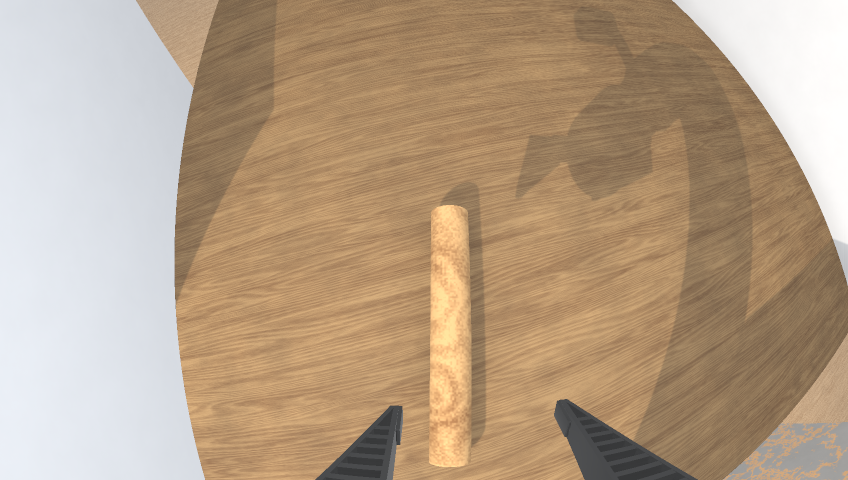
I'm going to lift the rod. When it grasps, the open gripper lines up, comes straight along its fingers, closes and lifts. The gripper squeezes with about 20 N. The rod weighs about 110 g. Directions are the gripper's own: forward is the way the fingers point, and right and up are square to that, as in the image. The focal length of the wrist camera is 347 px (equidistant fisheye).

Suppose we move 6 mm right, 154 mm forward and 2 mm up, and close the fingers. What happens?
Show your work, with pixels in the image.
Open fingertips: (423, 297) and (503, 296)
Their height above the table: 15 mm
Way in: clear.
The fingers overlap it by 24 mm from their tips.
Width at the pads: 33 mm
Once gripped, the pads press on it head-on.
Weight: about 110 g
Center of mass: (450, 333)
The pads can hold that.
Answer: It's held firmly, and lifts cleanly.
